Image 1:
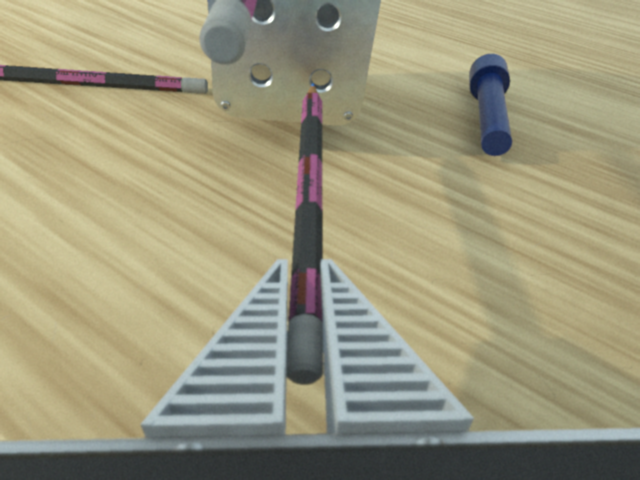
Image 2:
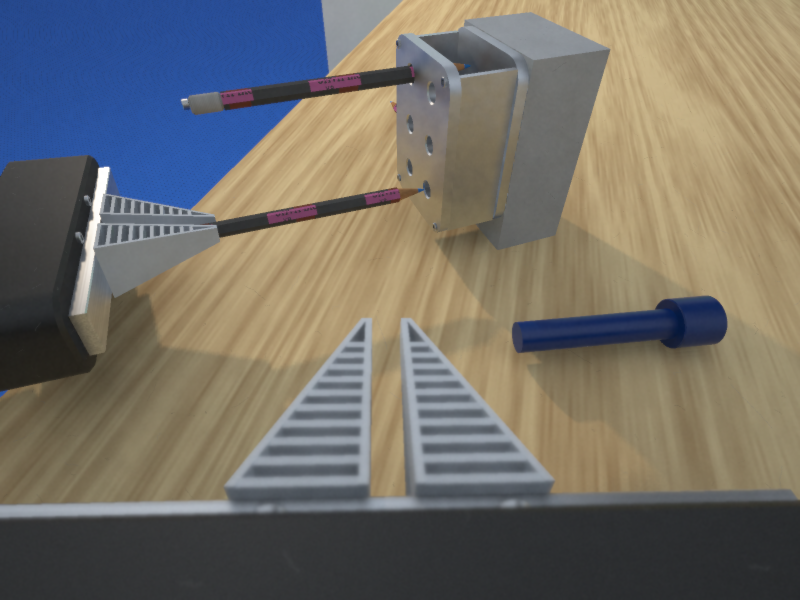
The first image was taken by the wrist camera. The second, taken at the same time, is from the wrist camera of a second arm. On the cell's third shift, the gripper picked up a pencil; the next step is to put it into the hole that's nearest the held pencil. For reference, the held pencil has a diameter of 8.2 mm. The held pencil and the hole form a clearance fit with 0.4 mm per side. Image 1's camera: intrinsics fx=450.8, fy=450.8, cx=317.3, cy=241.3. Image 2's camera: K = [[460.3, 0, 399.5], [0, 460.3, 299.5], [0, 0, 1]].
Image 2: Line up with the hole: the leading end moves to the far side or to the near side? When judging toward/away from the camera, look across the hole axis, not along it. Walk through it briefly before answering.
Image 2: leading end at [424, 189], hole at [426, 189]
Image 1: leading end at [312, 84], hole at [320, 80]
Let g be the gap along the axis, d the offset away from image 2's camera, and s the offset downward in image 2
s ≈ -0.3 mm
In image 2 it looks 1.5 mm out along the axis: 0.93 g + 0.36 d = 1.5
In image 1 it looks -3.6 mm across the axis (right is positive): -0.91 d + 0.42 s = -3.6
Solving: g = 0.1 mm, d = 3.8 mm
So: Near side
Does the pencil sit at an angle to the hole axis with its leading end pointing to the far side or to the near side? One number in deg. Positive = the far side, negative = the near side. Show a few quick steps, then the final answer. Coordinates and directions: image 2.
If it were straight, the pencil would be seen about 69° from end-on
It's seen about 71° from end-on
Its back end leans 71 - 69 = 2° to the far side, so its leading end points to the near side
So: -2
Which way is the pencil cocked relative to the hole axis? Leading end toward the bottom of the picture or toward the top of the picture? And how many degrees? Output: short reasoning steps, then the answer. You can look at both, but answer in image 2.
Leading end at [424, 189]
50 mm back along its center line: [337, 206]
If it were straight, that would be at [338, 207]
The difference has a component of 1.4 px toward the top of the picture
At about 1.91 px/mm, that's 1.4 / 1.91 = 0.7 mm
Its back end leans asin(0.7 / 50) = 1° that way, so its leading end points toward the bottom of the picture
So: 1° down
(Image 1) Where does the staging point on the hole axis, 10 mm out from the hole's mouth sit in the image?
[321, 91]
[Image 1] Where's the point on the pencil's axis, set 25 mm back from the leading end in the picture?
[312, 111]
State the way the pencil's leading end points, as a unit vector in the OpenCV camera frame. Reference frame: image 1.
[0.01, -0.69, 0.73]
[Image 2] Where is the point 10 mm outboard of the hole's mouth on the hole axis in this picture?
[410, 193]
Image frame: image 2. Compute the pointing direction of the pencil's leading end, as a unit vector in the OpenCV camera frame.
[0.94, -0.24, 0.23]
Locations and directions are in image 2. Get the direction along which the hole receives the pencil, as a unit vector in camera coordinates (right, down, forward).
[0.93, -0.26, 0.25]
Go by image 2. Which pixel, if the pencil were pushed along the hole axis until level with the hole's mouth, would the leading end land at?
[424, 189]
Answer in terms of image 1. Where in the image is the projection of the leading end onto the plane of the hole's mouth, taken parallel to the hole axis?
[312, 84]
